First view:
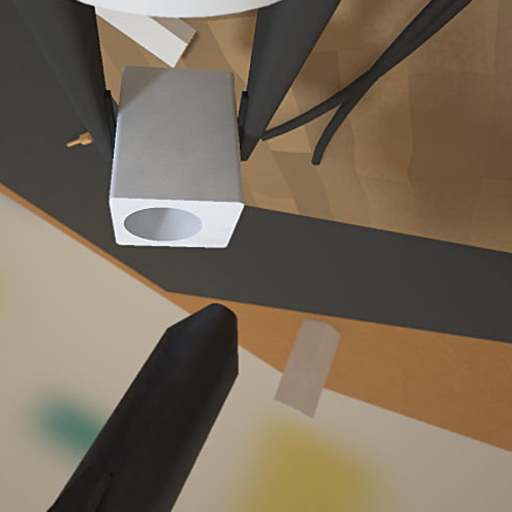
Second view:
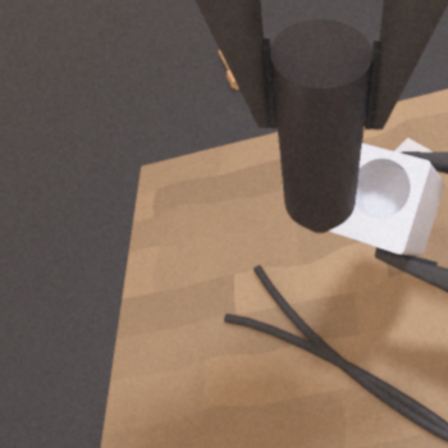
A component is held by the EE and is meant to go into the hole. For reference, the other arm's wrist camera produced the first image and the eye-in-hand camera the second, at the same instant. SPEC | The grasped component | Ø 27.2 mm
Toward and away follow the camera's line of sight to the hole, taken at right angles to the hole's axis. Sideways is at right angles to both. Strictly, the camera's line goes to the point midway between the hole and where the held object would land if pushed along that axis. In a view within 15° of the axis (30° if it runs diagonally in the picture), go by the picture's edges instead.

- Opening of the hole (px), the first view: (163, 225)
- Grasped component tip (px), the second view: (320, 222)
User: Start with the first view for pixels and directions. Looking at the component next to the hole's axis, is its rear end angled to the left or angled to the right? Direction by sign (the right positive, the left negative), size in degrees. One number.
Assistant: -30
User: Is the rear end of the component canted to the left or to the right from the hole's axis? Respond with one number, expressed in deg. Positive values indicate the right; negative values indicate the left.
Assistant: -30
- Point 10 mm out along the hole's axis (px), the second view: (374, 184)
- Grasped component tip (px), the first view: (223, 313)
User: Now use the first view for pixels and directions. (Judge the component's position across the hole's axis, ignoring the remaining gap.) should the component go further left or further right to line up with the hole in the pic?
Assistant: further left
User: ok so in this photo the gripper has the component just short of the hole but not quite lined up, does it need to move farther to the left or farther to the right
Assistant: farther to the left
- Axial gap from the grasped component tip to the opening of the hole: 27.1 mm
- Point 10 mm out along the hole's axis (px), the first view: (162, 252)
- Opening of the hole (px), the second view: (380, 188)
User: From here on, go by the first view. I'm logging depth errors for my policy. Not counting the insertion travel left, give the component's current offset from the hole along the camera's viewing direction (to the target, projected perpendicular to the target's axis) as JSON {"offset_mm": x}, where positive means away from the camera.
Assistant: {"offset_mm": 14.6}
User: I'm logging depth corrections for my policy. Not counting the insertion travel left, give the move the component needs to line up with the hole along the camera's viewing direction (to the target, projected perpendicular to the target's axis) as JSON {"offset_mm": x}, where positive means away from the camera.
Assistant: {"offset_mm": -14.6}
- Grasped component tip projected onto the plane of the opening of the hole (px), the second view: (340, 227)
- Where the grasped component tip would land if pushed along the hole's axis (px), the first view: (220, 241)
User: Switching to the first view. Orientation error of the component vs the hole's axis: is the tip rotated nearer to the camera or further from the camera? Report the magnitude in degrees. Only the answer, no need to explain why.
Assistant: 14° further
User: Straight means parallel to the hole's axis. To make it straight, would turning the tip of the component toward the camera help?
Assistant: Yes
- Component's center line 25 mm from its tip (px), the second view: (320, 186)
